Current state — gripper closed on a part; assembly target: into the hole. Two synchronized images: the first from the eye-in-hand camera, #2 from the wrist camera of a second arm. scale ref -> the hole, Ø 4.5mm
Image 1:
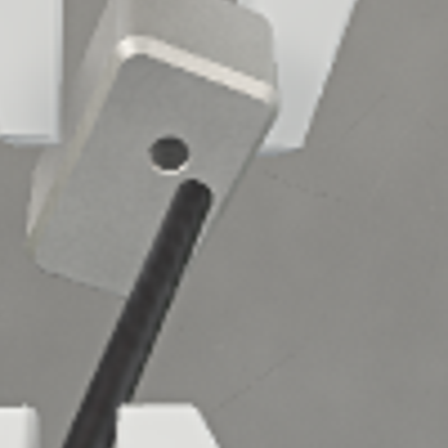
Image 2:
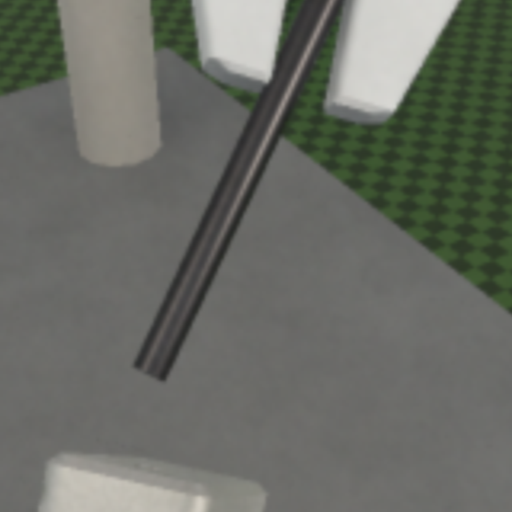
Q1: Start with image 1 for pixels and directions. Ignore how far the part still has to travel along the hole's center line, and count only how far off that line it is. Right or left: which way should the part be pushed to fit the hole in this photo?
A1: It should be pushed to the left.
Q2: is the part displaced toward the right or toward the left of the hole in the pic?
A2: toward the right
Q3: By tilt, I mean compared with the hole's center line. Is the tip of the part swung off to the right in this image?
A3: Yes.
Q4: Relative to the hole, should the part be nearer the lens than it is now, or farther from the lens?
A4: Farther
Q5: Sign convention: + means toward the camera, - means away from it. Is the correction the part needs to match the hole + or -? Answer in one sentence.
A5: The correction is -.
